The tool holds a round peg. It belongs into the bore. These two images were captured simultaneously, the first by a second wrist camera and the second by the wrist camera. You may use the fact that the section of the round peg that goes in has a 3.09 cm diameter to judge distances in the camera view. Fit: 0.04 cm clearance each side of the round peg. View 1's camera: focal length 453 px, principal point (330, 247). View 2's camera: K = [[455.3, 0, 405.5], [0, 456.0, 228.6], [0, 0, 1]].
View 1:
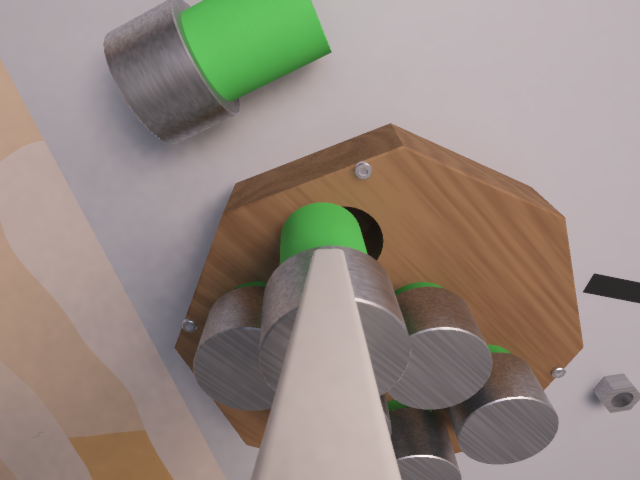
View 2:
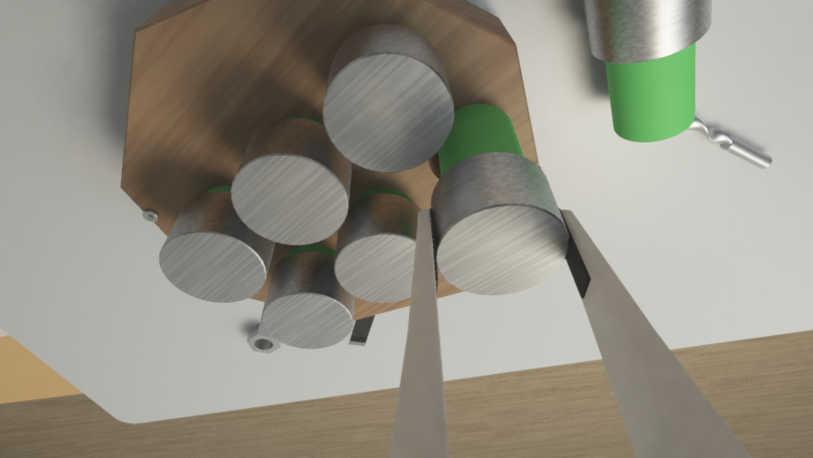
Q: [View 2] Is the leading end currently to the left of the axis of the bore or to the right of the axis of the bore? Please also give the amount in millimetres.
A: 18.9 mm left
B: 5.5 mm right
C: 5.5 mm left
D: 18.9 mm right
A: B

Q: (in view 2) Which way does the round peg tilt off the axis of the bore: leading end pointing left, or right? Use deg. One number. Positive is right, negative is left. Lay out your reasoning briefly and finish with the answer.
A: Leading end at (475, 138)
50 mm back along its center line: (494, 223)
If it were straight, that would be at (500, 217)
The difference has a component of 6.9 px left
At about 3.17 px/mm, that's 6.9 / 3.17 = 2.2 mm
Its rear end leans asin(2.2 / 50) = 3° that way, so its leading end points right
Answer: 3

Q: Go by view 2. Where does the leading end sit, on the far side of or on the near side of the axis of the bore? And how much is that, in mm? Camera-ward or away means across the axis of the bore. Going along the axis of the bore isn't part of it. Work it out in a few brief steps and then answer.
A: View 2: leading end at (475, 138), bore at (466, 155)
View 1: leading end at (321, 239), bore at (342, 243)
Let g be the gap along the axis, d the offset away from view 2's camera, and s the offset to the right in view 2
s ≈ 5.5 mm
In view 2 it looks -5.3 mm out along the axis: 0.55 g + 0.84 d - 0.02 s = -5.3
In view 1 it looks -8.0 mm across the axis (right is positive): 0.97 d - 0.25 s = -8.0
Solving: g = 1.0 mm, d = -6.8 mm
Answer: near side, 6.8 mm

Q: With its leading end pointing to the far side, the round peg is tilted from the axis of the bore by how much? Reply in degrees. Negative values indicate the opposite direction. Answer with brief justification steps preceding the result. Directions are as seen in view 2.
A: If it were straight, the round peg would be seen about 32° from end-on
It's seen about 34° from end-on
Its rear end leans 34 - 32 = 2° to the far side, so its leading end points to the near side
Answer: -2
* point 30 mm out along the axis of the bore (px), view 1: (347, 287)
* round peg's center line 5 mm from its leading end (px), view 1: (321, 245)
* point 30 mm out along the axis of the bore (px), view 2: (477, 199)
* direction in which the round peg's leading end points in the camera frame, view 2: [-0.01, -0.69, 0.72]
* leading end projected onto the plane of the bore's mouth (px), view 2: (475, 137)
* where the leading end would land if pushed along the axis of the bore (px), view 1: (321, 237)

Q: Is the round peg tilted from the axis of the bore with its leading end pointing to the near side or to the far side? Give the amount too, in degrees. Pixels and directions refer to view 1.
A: near side, 2°
